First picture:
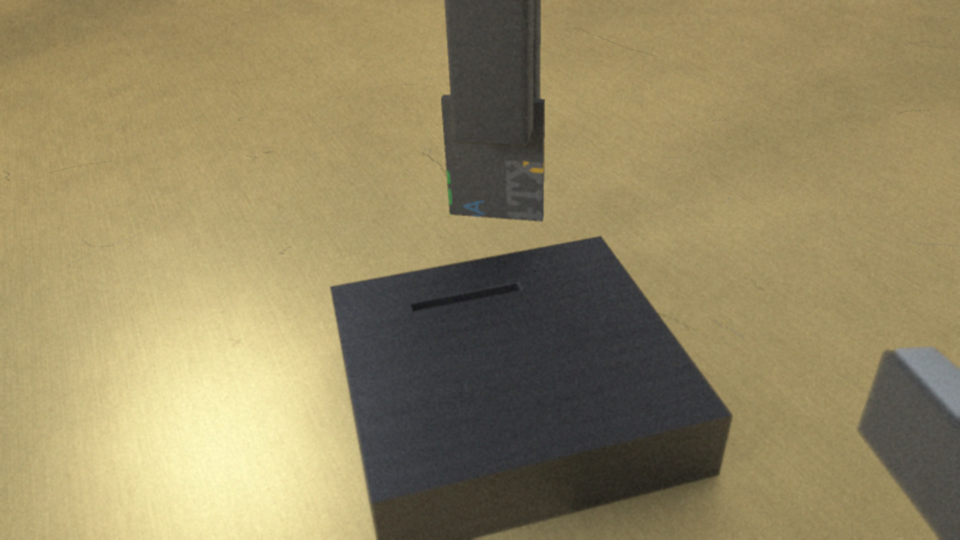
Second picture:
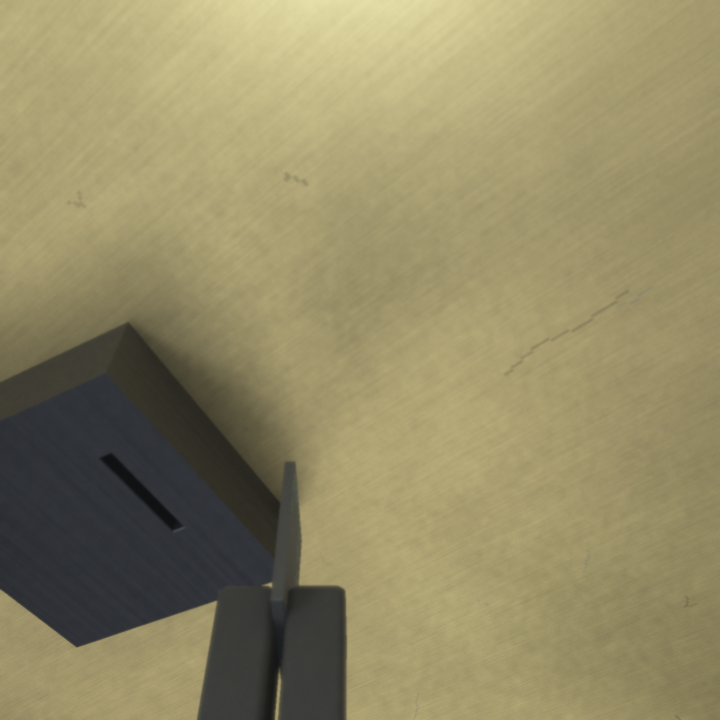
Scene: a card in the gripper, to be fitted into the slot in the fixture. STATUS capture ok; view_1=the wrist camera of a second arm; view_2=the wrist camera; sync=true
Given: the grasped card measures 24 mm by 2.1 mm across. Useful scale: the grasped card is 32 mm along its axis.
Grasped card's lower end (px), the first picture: (496, 216)
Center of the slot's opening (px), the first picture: (466, 296)
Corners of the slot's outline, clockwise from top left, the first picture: (410, 303), (517, 282), (521, 289), (413, 311)
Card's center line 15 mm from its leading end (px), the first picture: (494, 164)
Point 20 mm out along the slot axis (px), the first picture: (461, 220)
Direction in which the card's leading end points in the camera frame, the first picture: [0.04, 0.81, 0.59]
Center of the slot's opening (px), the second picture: (143, 494)
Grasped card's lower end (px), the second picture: (293, 502)
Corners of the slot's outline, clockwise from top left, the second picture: (99, 458), (111, 453), (184, 527), (172, 531)
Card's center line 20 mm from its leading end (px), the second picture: (286, 583)
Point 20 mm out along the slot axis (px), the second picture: (119, 574)
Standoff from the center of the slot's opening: 1.7 mm
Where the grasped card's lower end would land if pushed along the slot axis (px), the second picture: (294, 496)
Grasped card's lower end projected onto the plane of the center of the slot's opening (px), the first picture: (496, 222)
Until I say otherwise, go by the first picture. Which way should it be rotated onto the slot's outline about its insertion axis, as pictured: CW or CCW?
CCW
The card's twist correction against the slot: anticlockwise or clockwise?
The twist correction is anticlockwise.
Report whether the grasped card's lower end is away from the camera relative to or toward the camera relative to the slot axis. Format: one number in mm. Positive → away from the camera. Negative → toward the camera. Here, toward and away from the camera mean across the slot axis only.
+30.3
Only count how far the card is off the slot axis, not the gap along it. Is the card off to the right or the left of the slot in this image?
The right
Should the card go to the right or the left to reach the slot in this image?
The left
